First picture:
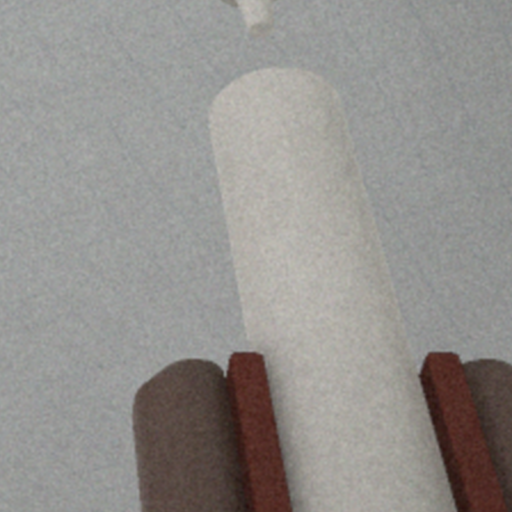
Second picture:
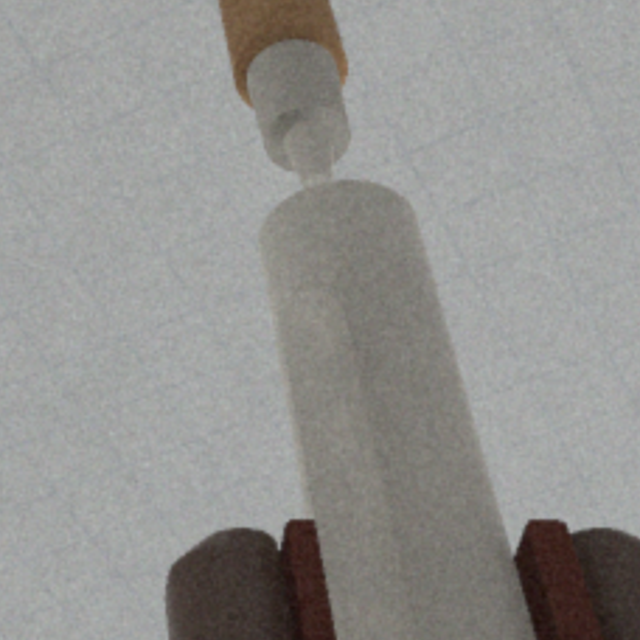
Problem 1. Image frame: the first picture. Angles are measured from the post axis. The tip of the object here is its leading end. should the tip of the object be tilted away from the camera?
no
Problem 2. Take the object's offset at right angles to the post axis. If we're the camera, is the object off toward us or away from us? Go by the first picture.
away from us
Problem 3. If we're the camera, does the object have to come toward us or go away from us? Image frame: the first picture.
toward us
